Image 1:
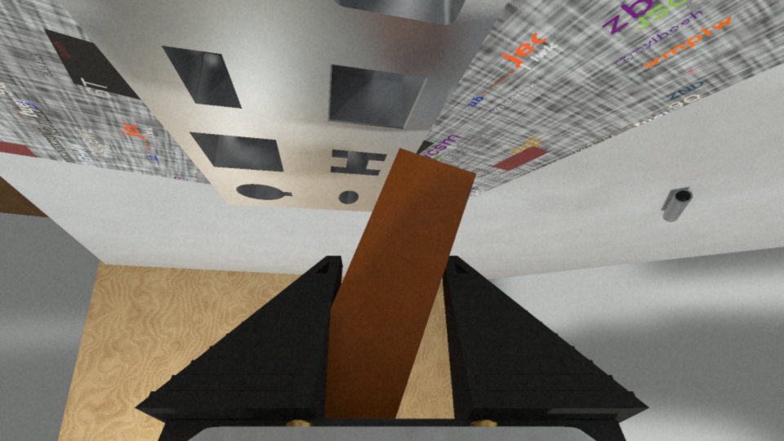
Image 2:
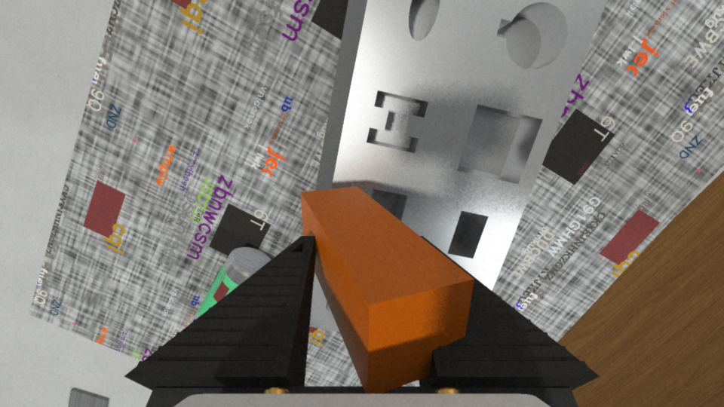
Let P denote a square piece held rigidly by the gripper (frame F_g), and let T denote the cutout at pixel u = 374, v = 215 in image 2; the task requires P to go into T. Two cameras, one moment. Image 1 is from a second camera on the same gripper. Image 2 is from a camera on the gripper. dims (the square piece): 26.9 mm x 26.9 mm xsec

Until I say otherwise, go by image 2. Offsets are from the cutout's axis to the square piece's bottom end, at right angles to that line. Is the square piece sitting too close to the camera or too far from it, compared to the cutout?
Too close
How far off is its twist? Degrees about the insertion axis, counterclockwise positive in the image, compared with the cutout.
+12
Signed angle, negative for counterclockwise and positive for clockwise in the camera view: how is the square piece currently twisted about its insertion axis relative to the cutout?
-12°
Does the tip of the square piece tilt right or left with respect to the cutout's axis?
Left
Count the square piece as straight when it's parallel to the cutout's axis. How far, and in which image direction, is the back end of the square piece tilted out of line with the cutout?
22° to the right
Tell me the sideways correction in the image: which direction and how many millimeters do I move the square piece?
Right, 22.4 mm
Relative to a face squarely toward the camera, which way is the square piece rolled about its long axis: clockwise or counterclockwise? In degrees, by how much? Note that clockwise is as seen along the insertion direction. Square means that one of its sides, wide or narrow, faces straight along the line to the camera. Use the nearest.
32 degrees clockwise
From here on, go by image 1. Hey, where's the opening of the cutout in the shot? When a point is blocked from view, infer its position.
(373, 101)
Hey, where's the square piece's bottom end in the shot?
(432, 178)
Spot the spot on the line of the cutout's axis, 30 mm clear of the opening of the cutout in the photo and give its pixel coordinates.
(372, 177)
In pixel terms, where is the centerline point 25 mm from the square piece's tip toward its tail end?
(409, 239)
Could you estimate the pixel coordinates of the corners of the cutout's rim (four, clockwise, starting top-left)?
(332, 65), (426, 78), (403, 128), (329, 120)
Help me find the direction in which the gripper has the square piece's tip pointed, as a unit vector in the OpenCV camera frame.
[0.36, -0.88, 0.30]
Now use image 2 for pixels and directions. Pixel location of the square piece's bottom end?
(330, 216)
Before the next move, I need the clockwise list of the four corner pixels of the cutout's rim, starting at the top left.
(353, 184), (407, 196), (393, 245), (342, 234)
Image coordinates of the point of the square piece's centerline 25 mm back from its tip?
(346, 238)
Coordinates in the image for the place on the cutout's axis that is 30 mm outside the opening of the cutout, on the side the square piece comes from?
(375, 236)
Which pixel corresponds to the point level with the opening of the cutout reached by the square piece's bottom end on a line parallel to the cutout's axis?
(335, 200)
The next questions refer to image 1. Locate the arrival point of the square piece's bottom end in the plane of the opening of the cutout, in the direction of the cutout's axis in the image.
(429, 115)
